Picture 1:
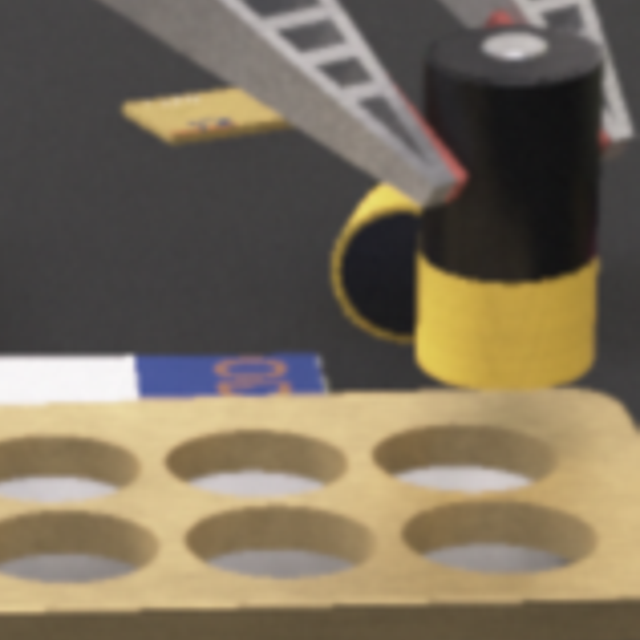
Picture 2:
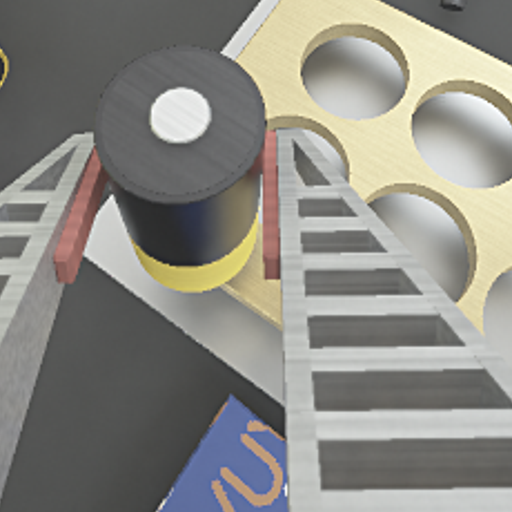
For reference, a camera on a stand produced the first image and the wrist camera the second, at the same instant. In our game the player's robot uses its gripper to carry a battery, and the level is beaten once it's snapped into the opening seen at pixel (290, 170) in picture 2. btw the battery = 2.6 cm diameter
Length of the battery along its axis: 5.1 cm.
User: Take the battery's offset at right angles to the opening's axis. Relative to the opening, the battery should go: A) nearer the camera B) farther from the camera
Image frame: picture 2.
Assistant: B
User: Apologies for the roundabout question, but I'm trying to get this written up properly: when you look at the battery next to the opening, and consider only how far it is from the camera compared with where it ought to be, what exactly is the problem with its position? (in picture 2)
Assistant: It's too close to the camera
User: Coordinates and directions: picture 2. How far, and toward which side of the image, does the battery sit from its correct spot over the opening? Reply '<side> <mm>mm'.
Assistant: left 22mm
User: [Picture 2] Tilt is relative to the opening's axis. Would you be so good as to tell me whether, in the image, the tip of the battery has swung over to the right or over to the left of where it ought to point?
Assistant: It has swung 3° over to the left.
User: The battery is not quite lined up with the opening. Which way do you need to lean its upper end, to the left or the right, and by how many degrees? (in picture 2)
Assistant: To the left, 3°
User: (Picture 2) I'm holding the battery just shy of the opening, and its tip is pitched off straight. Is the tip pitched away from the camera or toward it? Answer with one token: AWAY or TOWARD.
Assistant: TOWARD
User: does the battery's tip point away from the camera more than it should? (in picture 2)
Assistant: no
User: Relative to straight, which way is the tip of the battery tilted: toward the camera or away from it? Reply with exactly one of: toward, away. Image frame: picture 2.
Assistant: toward
